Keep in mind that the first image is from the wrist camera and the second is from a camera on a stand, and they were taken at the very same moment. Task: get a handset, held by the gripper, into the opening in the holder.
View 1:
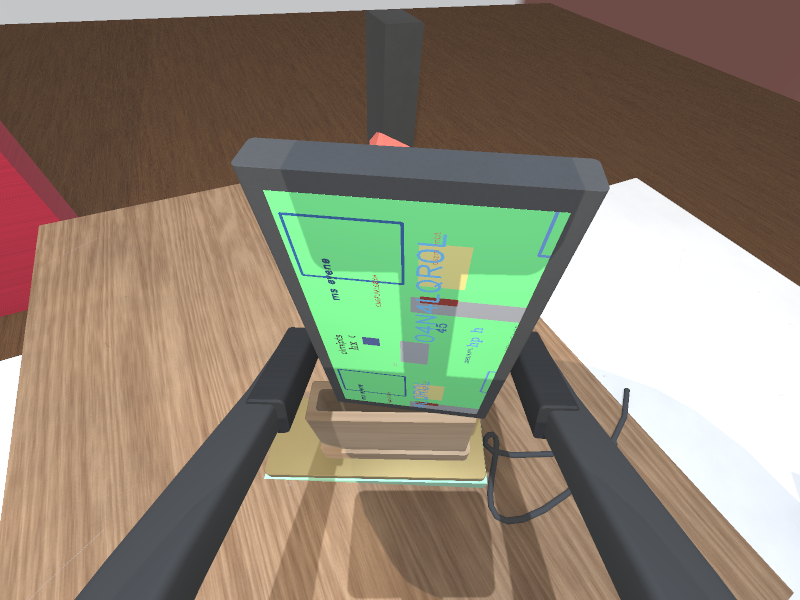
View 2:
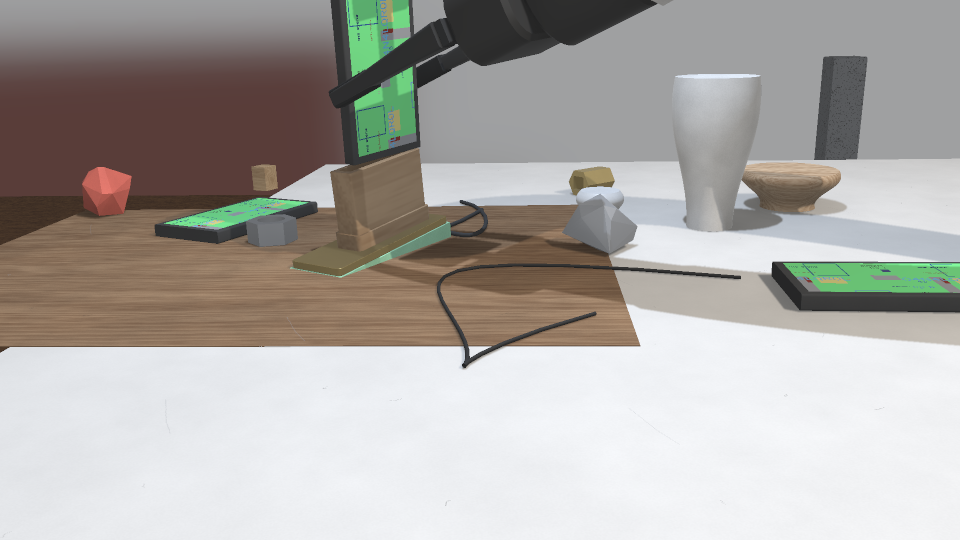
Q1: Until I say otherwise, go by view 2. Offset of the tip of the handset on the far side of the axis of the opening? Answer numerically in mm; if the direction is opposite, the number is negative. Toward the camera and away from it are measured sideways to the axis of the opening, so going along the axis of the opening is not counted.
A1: 7
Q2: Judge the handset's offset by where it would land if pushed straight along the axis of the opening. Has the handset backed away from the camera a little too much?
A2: Yes
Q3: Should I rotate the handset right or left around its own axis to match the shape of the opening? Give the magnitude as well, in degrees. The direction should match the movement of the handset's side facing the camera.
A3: right, 6°
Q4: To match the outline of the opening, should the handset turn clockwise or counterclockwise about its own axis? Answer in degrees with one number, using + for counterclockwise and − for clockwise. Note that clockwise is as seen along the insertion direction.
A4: 6
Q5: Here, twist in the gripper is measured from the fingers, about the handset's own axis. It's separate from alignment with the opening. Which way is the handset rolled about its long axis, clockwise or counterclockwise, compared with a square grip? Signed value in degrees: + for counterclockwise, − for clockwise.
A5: -6
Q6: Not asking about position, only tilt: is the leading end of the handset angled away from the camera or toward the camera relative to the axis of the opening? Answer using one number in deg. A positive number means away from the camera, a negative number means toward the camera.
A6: 1
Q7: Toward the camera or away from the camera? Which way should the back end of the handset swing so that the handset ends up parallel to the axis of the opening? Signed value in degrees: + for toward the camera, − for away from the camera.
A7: -1
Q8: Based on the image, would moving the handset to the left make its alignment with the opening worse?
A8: No
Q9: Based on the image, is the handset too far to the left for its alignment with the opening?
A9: No
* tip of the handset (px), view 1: [411, 399]
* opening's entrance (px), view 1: [391, 400]
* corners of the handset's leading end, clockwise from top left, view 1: [341, 381], [485, 397], [485, 419], [336, 401]
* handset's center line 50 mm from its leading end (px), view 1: [412, 346]
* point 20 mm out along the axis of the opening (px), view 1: [388, 381]
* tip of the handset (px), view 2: [384, 154]
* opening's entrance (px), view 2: [376, 159]
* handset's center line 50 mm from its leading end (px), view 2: [379, 83]
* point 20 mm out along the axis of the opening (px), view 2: [373, 131]
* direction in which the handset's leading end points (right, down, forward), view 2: [0.03, 0.93, 0.36]
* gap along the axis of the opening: 1 mm
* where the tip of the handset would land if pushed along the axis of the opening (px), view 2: [384, 156]
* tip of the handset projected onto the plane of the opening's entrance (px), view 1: [411, 400]
